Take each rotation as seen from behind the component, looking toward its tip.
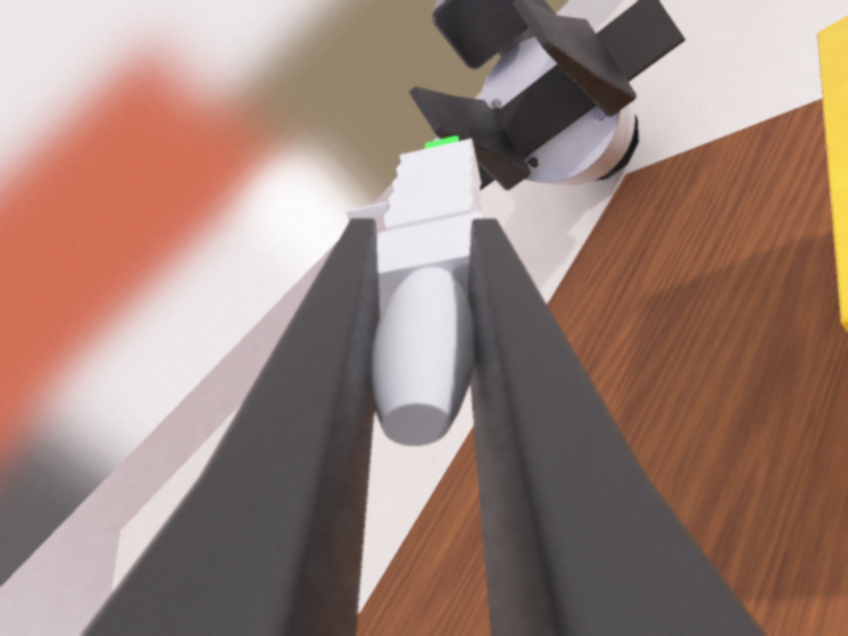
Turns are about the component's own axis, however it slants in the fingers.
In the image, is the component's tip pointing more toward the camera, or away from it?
away
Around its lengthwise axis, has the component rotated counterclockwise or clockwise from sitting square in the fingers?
counterclockwise
